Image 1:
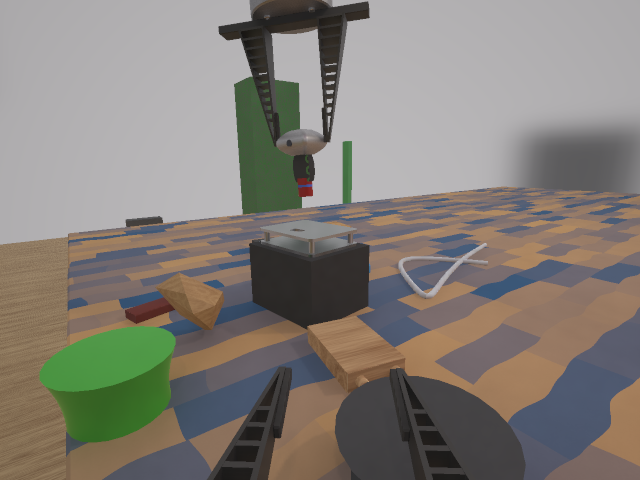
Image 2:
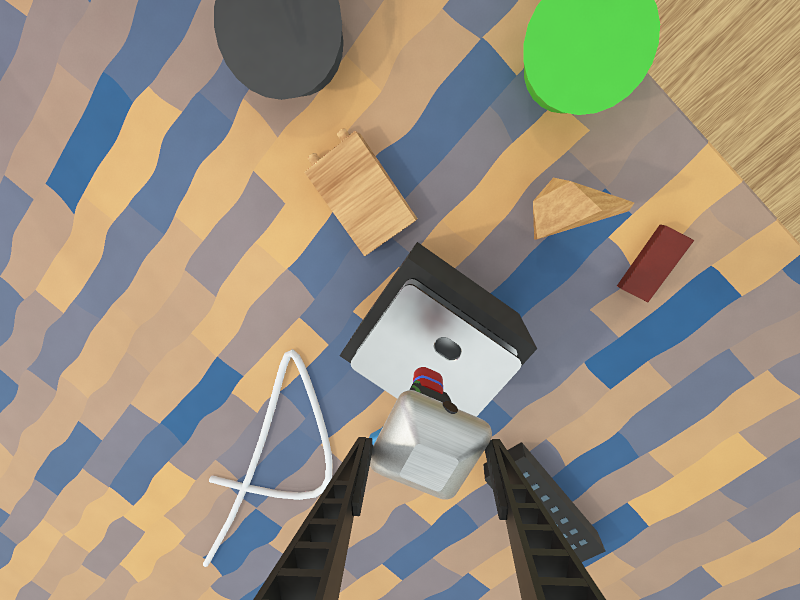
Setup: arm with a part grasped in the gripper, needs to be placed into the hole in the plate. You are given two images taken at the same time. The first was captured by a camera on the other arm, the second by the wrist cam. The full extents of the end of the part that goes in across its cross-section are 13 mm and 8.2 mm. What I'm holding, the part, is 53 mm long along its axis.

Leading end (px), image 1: [305, 196]
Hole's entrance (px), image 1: [297, 229]
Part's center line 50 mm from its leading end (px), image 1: [301, 134]
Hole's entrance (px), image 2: [447, 349]
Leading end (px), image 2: [428, 376]
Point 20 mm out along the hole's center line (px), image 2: [447, 367]
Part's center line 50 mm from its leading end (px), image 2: [428, 461]
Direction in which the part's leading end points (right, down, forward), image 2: [0.05, -0.32, 0.95]
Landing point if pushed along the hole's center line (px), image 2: [431, 349]
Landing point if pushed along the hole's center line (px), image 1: [306, 230]
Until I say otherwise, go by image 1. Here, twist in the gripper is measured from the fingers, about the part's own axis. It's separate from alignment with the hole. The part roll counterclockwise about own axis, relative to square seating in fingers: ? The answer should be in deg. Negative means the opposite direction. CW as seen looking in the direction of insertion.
-26
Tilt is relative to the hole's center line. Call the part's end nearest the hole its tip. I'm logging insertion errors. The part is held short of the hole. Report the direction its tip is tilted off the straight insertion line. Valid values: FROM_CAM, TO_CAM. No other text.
TO_CAM
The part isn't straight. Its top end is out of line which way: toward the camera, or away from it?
away
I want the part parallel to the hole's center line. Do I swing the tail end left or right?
Right
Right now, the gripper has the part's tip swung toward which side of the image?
Right
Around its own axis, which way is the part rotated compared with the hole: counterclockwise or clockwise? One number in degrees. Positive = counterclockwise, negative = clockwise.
10
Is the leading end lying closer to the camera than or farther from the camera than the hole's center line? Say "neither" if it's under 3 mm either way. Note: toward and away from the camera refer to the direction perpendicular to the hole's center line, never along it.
neither
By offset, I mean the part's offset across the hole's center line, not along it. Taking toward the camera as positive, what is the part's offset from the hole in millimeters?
1.6 mm
